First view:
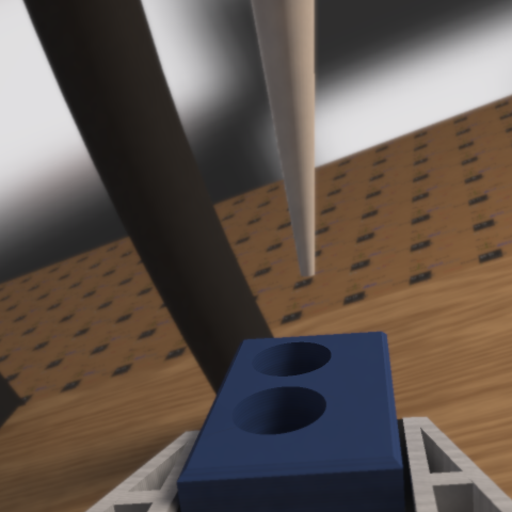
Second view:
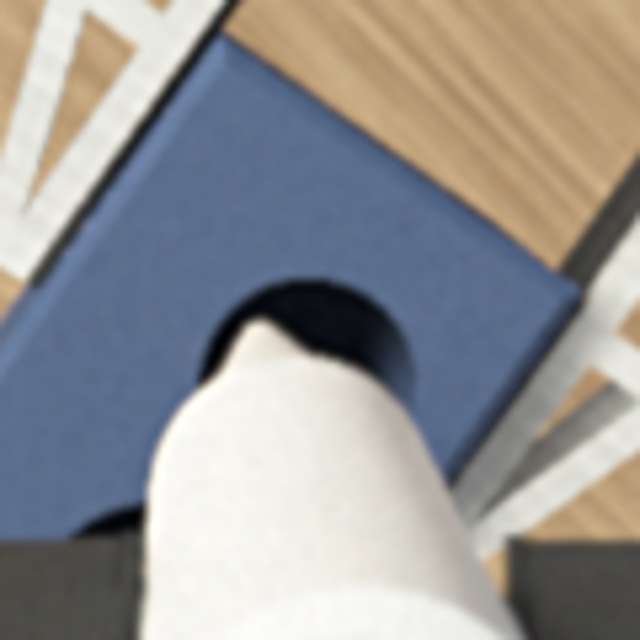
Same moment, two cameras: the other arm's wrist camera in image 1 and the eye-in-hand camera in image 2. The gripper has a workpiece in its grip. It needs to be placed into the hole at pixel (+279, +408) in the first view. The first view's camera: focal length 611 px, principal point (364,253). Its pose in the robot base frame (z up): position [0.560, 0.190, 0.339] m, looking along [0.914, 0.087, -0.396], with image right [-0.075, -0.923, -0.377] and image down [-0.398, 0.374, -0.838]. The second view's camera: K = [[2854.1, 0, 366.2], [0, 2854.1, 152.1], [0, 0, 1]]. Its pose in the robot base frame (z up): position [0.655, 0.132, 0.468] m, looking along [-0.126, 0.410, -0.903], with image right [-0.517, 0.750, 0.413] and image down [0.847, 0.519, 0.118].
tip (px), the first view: (307,274)
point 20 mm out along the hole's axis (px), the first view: (267,297)
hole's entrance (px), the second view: (307,385)
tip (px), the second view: (260,340)
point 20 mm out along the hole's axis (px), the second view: (321,430)
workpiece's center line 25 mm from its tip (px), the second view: (272,400)
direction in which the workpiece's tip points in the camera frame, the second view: [-0.06, -0.07, 1.00]
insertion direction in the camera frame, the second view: [-0.06, -0.07, 1.00]
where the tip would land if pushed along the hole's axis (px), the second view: (251,296)
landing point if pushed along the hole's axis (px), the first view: (320,415)
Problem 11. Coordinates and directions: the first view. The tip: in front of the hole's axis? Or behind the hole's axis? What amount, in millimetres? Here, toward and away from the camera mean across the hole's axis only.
3.9 mm in front
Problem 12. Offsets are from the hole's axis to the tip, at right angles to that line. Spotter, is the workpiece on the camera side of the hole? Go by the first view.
Yes
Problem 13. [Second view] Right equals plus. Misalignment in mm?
-4.1 mm
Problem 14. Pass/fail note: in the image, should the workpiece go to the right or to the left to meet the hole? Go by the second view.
To the right
